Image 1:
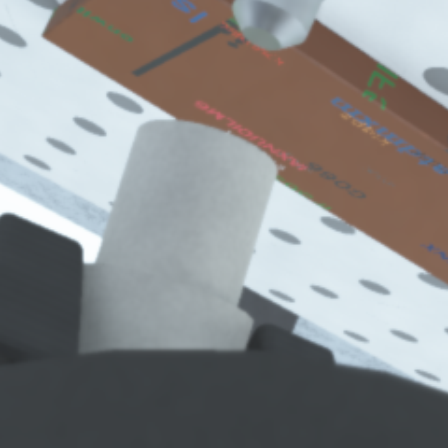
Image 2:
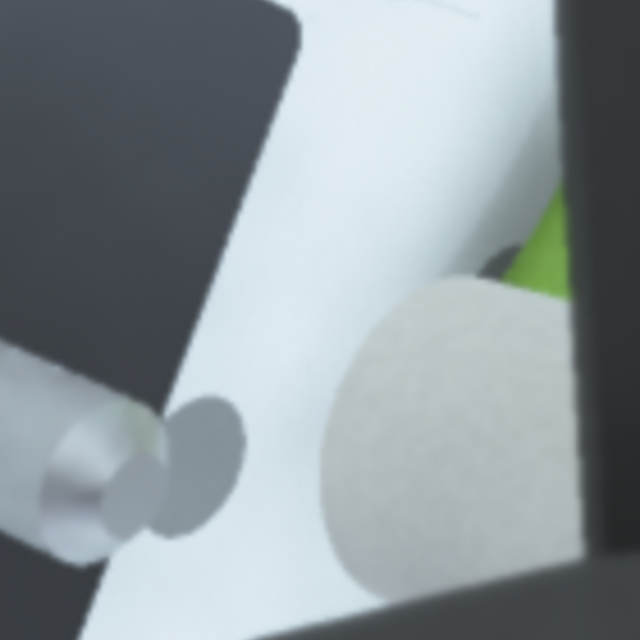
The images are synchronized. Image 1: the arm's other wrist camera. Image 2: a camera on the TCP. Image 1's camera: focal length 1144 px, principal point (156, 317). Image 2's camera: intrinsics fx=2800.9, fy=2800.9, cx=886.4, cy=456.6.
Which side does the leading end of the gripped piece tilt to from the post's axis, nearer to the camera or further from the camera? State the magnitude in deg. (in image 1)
0 deg
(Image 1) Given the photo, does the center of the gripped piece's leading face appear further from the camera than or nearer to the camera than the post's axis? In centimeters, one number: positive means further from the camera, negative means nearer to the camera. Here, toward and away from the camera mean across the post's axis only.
1.06
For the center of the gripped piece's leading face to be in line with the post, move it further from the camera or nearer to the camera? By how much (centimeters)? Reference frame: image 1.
1.06 cm nearer
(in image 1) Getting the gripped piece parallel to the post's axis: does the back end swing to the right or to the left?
left
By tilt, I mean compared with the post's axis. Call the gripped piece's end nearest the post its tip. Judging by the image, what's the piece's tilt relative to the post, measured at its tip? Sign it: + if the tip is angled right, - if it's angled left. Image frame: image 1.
-7°
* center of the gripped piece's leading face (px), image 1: (207, 149)
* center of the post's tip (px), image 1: (261, 38)
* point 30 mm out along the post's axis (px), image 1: (141, 296)
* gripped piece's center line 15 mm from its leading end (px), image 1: (168, 275)
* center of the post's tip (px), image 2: (134, 496)
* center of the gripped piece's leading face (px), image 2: (435, 439)
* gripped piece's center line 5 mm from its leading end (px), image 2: (512, 463)
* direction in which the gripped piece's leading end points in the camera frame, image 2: [-0.83, -0.23, 0.51]
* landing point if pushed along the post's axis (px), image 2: (284, 375)
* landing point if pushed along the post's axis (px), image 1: (243, 73)
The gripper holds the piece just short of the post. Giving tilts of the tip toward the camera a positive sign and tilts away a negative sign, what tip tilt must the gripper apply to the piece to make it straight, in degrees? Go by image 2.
+6°
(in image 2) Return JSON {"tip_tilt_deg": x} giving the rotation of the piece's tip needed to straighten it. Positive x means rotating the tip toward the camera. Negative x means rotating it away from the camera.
{"tip_tilt_deg": 6}
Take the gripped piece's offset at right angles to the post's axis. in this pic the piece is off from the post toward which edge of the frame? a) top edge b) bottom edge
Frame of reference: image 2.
a
